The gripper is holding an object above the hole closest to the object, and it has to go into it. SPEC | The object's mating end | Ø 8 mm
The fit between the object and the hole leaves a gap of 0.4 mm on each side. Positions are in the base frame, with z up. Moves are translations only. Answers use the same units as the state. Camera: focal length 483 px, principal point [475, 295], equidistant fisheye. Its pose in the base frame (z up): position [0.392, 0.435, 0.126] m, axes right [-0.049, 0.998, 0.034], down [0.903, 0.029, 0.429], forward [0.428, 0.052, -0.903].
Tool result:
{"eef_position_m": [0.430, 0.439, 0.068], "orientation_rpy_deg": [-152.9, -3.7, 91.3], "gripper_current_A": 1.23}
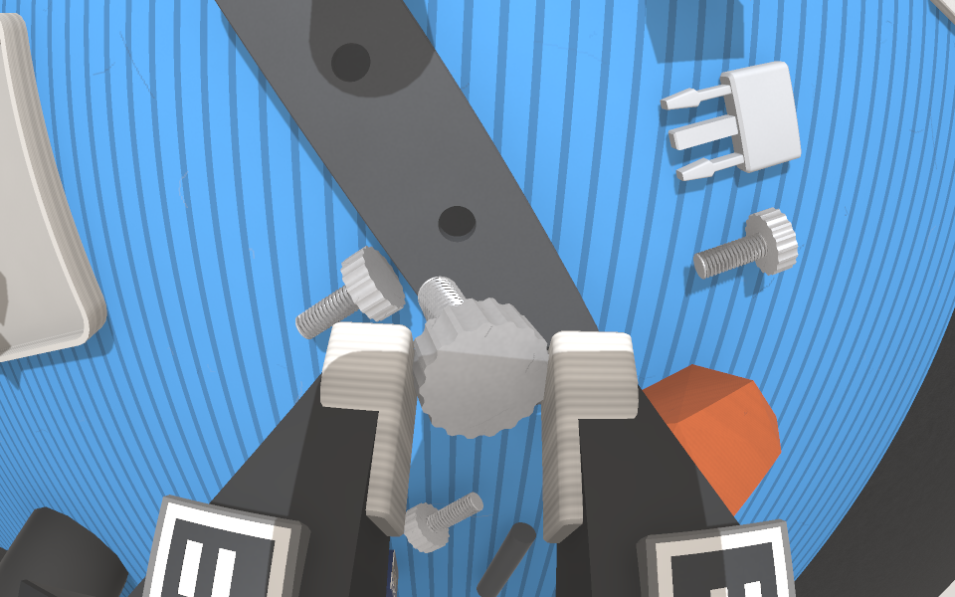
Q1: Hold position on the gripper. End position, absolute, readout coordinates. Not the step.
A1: [0.430, 0.439, 0.068]
